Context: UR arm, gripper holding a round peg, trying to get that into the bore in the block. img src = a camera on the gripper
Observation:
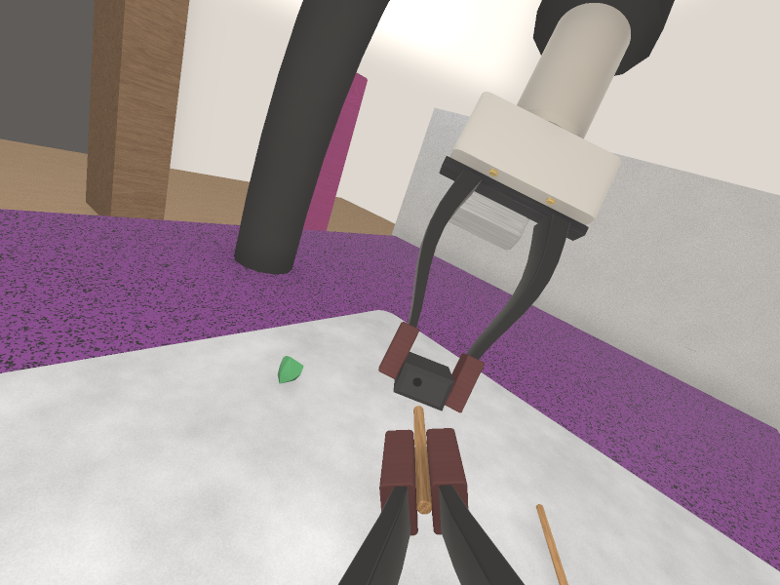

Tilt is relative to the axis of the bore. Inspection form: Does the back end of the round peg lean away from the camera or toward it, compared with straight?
The back end leans 5.0° away from the camera.
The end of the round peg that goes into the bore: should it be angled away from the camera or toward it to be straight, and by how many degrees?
Away from the camera, 5.0°
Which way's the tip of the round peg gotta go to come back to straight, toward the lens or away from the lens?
Away
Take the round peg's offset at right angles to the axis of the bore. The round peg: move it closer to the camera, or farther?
Closer
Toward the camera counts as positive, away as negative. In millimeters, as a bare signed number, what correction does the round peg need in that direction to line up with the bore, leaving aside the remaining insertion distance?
4.5
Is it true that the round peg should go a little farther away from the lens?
No
